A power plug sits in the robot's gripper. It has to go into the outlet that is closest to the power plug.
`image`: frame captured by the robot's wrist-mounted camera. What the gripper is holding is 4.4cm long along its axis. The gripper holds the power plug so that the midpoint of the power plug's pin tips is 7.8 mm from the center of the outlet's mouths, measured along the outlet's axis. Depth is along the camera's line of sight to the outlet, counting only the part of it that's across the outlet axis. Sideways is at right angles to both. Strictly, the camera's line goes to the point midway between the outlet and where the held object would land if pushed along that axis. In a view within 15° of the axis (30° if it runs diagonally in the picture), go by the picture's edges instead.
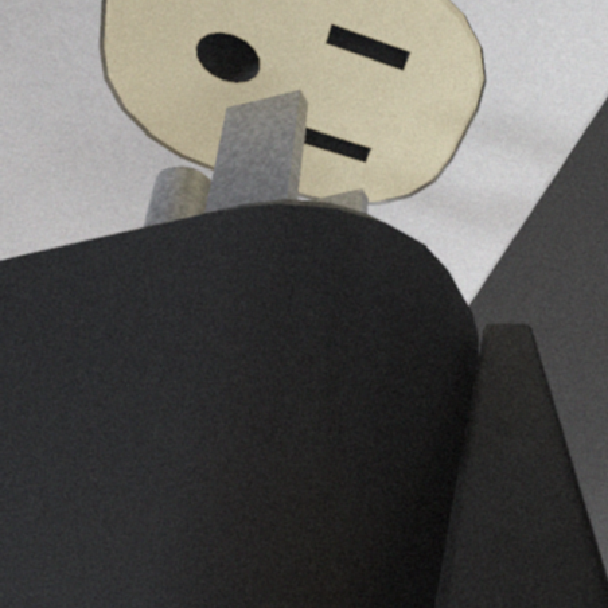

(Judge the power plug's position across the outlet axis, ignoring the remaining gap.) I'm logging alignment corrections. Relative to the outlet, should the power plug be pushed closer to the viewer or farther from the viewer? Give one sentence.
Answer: It should be pushed closer to the viewer.

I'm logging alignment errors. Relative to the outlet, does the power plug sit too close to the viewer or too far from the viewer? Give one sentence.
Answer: It sits too far from the viewer.

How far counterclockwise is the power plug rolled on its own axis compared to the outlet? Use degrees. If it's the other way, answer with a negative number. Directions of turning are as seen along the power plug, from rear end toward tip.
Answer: 37

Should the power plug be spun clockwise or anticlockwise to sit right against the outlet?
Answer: clockwise

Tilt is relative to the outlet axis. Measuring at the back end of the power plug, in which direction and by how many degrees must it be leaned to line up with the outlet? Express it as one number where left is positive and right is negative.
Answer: +7°

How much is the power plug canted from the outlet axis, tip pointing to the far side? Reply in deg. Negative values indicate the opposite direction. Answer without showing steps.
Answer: 0

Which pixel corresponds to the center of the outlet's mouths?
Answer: (294, 80)

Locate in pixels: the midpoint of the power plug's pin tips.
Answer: (247, 165)

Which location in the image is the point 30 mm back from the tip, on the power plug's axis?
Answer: (189, 512)

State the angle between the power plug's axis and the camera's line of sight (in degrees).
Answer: 49°

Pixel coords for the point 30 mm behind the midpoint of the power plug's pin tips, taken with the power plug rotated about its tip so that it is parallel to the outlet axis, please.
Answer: (124, 503)

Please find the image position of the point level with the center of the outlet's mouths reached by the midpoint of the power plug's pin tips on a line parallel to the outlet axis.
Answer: (269, 107)
